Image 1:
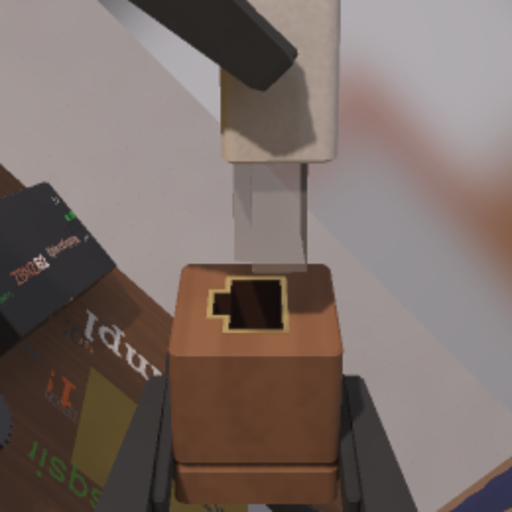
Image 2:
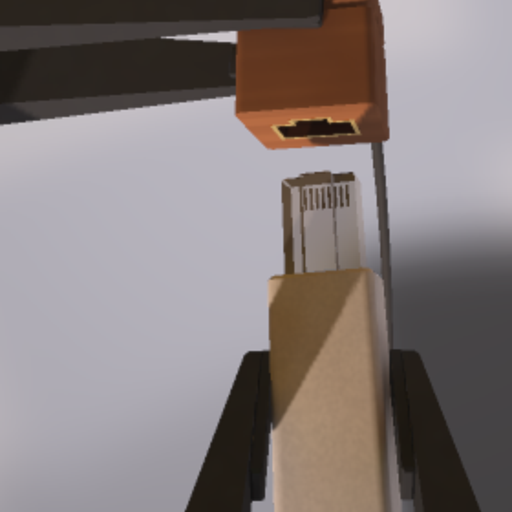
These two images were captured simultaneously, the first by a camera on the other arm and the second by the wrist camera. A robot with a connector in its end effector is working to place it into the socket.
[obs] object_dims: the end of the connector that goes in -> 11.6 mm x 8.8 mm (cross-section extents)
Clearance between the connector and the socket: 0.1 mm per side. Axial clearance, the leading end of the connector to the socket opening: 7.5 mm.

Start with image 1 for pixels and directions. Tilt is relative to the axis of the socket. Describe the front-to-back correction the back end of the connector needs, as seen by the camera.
Leaning toward the camera
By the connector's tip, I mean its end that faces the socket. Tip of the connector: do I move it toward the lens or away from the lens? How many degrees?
Away from the lens, 2.0°
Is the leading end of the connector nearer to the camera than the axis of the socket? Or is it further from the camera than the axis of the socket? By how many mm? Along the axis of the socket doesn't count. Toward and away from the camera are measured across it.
0.2 mm further
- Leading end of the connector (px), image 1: (277, 252)
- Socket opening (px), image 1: (255, 303)
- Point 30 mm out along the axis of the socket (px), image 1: (255, 85)
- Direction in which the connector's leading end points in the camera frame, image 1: [0.01, 0.96, 0.29]
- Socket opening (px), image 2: (316, 129)
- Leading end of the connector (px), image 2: (321, 179)
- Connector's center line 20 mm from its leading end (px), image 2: (328, 310)
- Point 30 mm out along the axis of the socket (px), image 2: (320, 327)
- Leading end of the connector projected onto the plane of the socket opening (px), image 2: (320, 134)
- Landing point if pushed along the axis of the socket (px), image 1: (277, 303)
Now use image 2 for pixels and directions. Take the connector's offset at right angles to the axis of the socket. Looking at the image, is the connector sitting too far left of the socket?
No
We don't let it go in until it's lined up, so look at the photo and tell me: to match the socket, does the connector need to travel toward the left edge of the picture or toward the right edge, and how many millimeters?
Toward the left edge, 0.6 mm
